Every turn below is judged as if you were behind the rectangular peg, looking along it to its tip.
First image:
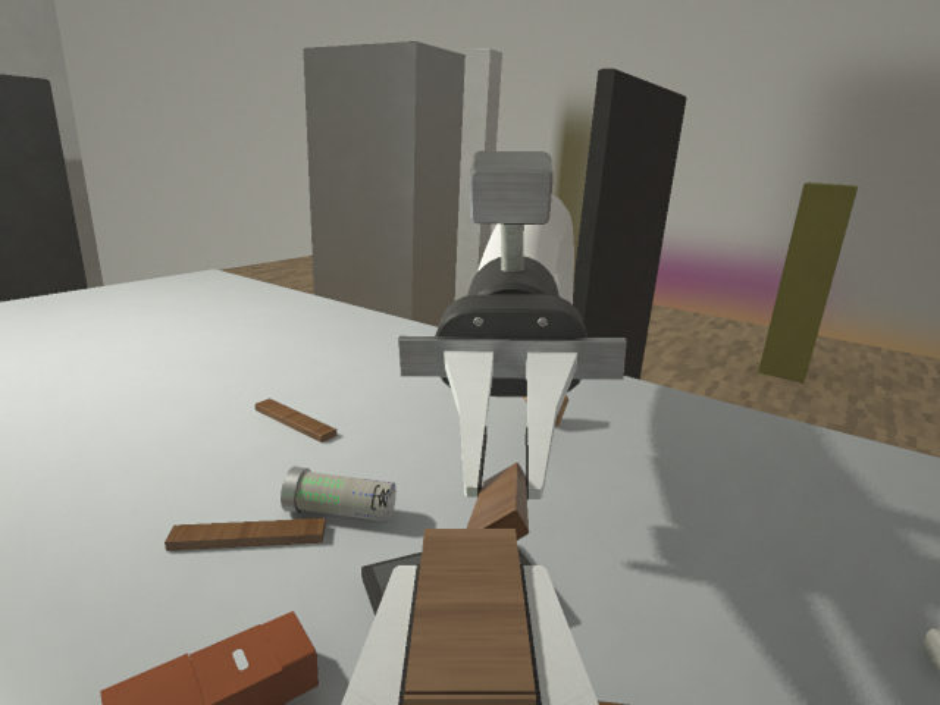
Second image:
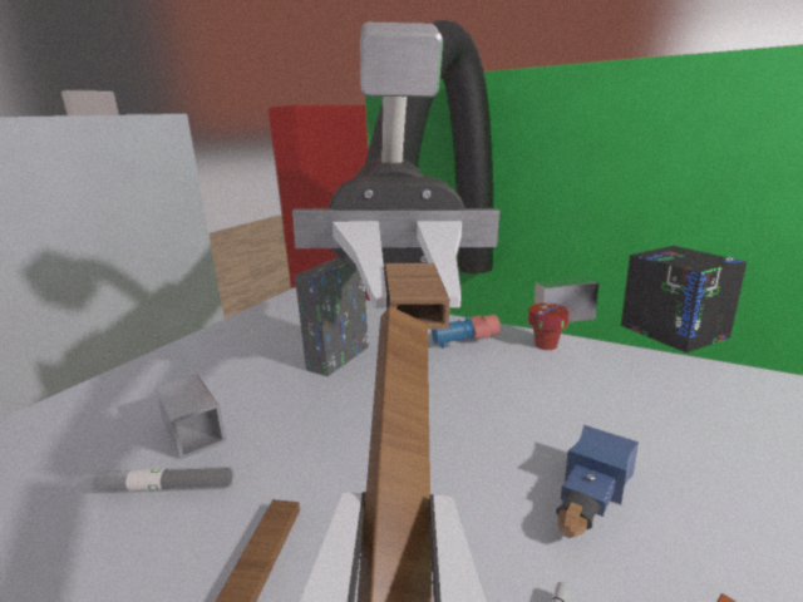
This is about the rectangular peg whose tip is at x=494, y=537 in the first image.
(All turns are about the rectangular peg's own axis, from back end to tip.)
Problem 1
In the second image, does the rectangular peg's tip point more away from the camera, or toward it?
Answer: Away

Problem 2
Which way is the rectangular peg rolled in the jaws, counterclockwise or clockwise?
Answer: Clockwise
